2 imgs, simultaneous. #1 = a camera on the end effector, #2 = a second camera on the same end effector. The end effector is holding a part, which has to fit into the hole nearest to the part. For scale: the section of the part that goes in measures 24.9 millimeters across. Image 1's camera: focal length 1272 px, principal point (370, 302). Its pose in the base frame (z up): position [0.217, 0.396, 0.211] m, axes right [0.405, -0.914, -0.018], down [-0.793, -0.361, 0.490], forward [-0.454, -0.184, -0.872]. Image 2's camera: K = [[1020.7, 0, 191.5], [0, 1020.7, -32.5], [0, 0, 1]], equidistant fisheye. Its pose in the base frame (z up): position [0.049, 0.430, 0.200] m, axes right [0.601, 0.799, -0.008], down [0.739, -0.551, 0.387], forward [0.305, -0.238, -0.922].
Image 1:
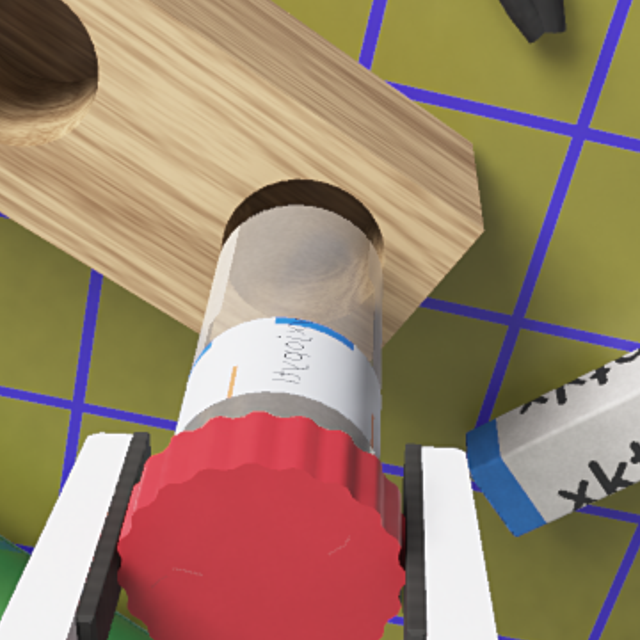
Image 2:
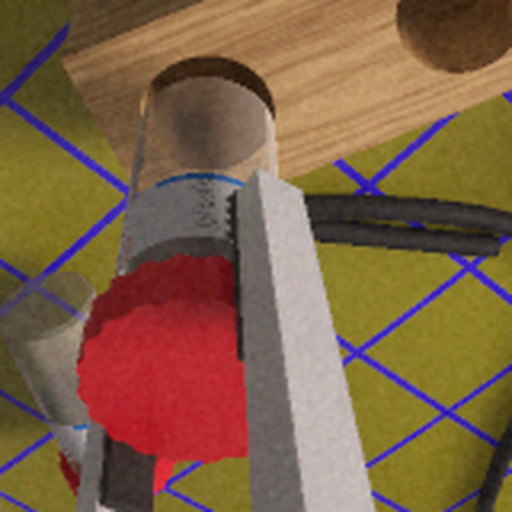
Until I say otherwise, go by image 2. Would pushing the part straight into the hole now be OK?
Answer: Yes. It's lined up and straight, so push it straight in.
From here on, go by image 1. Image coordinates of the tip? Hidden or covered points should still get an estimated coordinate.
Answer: (300, 276)
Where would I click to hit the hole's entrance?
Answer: (303, 254)
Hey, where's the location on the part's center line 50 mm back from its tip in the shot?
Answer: (272, 490)
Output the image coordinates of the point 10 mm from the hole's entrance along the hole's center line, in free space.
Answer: (298, 285)
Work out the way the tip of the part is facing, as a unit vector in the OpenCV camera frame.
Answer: [0.02, -0.52, 0.85]
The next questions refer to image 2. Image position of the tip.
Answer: (206, 134)
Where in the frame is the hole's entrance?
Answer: (207, 115)
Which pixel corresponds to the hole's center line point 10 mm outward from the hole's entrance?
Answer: (208, 143)
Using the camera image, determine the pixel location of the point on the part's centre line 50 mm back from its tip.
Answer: (198, 315)
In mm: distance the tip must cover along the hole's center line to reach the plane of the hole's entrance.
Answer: 7 mm
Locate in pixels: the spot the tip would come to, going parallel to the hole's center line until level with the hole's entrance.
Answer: (206, 114)
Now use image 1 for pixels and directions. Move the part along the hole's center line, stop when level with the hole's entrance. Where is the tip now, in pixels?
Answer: (303, 255)
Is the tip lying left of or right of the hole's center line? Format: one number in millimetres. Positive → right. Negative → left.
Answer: 0
